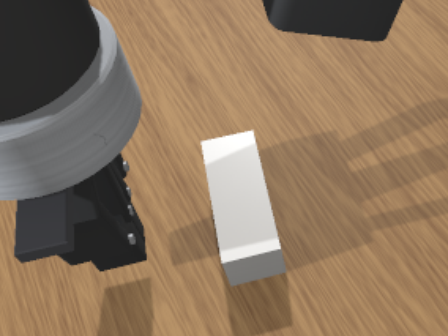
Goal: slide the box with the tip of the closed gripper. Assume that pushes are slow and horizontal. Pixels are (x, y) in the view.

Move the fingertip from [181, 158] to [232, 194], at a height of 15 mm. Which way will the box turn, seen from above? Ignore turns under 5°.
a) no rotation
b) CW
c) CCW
b
